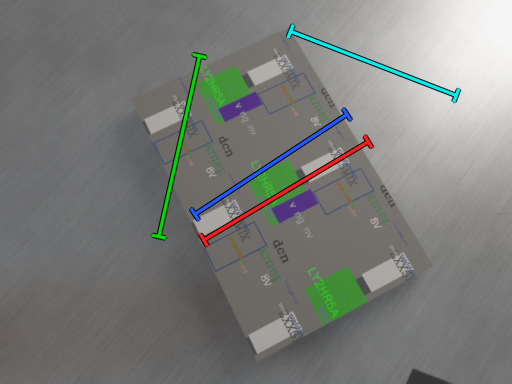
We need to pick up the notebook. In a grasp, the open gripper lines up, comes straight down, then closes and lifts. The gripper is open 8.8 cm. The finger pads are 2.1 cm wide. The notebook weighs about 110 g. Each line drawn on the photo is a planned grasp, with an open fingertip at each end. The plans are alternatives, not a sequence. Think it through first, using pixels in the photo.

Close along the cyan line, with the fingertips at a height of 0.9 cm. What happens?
Open fingertips: [290, 31] and [456, 95]
Way in: a finger hits the notebook at [282, 45].
Answer: A finger hits the notebook on the way in.

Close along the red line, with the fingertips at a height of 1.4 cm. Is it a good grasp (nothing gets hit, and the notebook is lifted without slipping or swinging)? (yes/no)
Open fingertips: [203, 239] and [368, 141]
Way in: clear.
Between the pads: nothing. They close 0.2 cm short of it.
Answer: no
